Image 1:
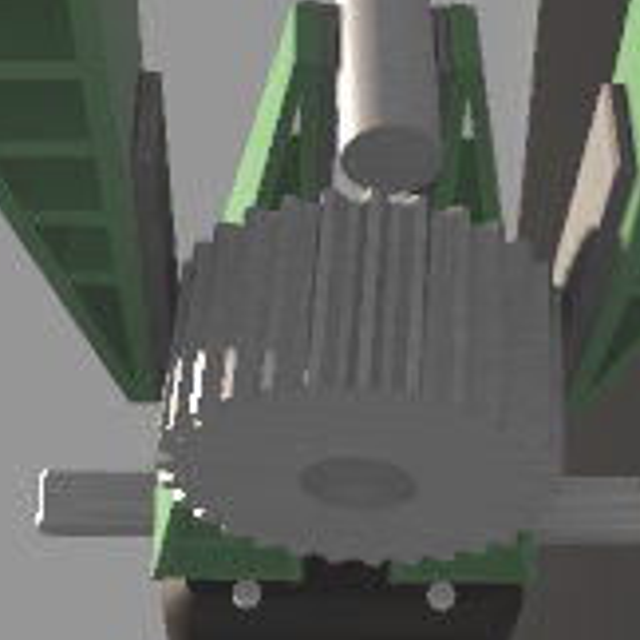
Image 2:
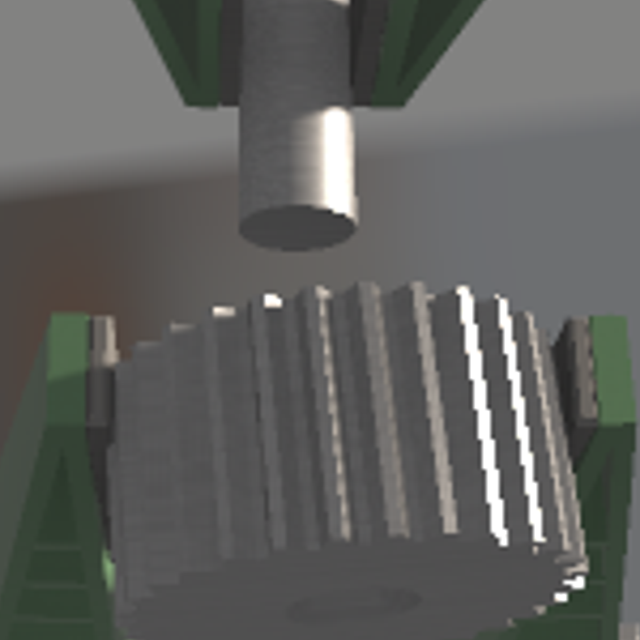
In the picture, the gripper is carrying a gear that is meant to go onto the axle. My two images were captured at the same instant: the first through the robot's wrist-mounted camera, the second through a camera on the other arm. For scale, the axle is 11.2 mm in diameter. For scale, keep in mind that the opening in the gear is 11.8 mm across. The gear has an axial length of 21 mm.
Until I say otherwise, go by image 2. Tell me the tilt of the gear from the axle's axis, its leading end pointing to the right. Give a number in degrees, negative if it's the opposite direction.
-5
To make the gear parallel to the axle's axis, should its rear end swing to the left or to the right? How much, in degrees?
5° left
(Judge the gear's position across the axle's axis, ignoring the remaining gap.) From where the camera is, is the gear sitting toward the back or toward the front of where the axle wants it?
front
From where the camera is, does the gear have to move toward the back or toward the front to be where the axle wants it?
back
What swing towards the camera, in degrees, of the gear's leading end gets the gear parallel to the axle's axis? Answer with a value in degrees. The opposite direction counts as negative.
4
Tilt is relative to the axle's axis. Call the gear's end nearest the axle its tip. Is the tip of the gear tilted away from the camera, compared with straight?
Yes
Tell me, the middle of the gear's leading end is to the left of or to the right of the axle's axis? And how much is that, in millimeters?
2.7 mm right
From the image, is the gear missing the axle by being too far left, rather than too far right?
No
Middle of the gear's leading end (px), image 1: (370, 303)
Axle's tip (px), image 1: (391, 160)
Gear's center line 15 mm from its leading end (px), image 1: (361, 431)
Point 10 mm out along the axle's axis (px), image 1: (394, 231)
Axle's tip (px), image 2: (297, 228)
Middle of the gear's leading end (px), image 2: (328, 381)
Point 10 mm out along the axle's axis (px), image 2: (298, 328)
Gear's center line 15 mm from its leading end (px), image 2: (345, 541)
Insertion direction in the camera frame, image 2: [0.01, -0.91, 0.41]
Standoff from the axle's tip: 16.5 mm
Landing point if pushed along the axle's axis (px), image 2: (325, 212)
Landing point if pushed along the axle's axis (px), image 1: (367, 183)
